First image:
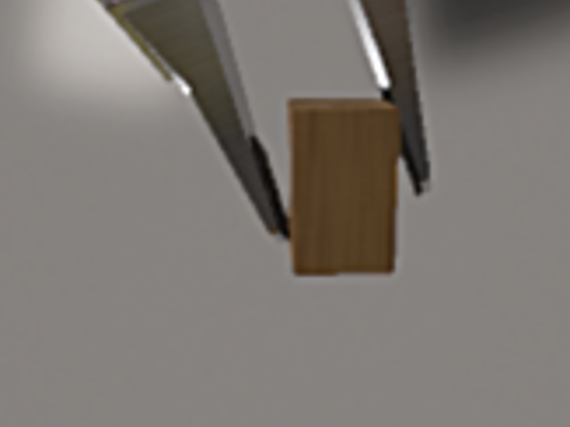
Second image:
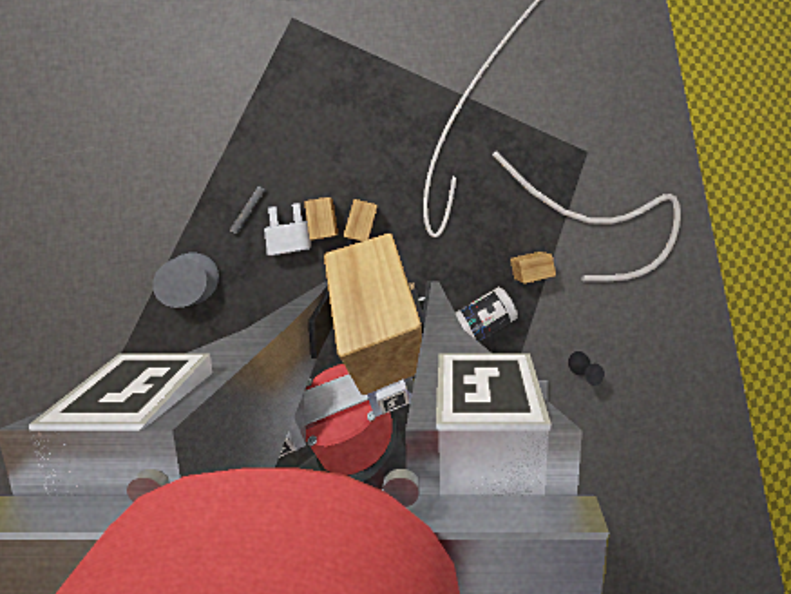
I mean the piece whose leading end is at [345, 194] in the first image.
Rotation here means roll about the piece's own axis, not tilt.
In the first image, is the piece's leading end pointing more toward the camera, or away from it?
Toward

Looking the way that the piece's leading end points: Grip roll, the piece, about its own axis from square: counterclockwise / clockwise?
Counterclockwise
